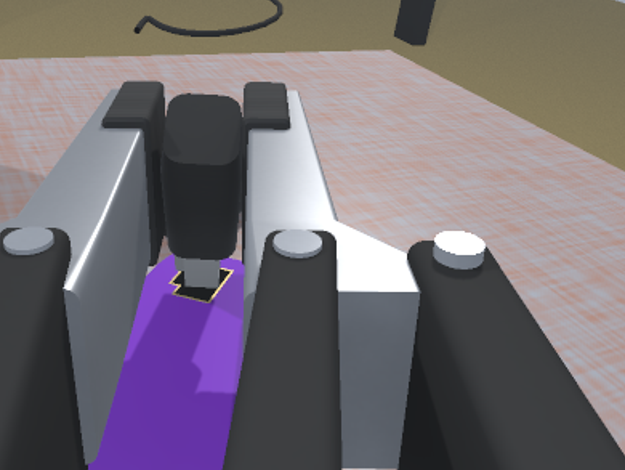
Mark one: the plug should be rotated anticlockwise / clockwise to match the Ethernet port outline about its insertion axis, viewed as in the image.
clockwise
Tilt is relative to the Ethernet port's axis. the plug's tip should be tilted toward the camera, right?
yes
